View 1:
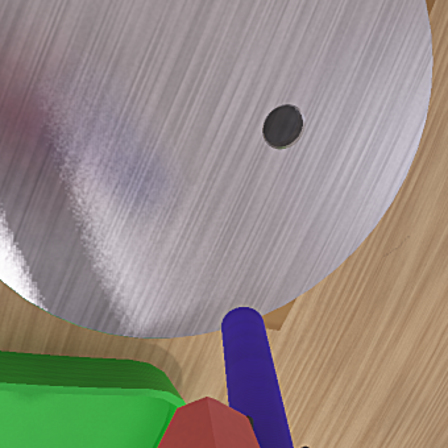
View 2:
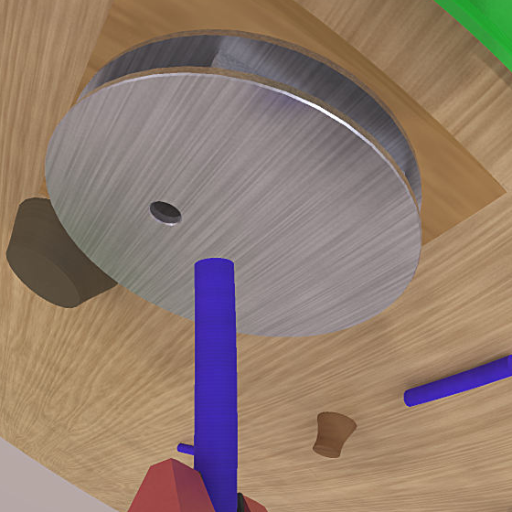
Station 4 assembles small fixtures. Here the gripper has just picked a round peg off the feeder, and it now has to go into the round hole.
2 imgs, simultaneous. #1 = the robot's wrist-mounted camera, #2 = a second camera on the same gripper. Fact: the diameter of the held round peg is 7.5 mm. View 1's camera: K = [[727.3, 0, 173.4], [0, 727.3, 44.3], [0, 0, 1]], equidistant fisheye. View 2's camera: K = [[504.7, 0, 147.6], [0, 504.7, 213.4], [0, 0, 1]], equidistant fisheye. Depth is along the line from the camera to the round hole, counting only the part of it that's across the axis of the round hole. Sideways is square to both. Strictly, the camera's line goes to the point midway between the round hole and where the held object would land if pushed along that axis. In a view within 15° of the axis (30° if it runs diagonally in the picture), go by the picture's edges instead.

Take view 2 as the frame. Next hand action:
Tilt the round peg's back end 20° to the left and 10° toward the viewer, pivoting on its tip. Shift the round peg 14.3 mm to the left and 28.3 mm away from the viewer. Then guide it straight in.
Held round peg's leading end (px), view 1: [242, 326]
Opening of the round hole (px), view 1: [284, 127]
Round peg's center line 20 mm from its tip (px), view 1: [251, 378]
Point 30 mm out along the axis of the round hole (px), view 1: [359, 186]
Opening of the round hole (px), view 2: [164, 213]
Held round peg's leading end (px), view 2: [214, 264]
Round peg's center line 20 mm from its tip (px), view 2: [215, 370]
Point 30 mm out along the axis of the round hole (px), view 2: [123, 308]
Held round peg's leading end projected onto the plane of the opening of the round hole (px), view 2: [246, 164]
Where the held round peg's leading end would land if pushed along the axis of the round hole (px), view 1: [193, 251]
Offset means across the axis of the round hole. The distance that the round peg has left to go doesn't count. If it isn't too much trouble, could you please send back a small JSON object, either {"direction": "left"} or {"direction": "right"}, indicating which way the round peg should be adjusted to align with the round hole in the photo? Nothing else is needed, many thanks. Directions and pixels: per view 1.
{"direction": "right"}
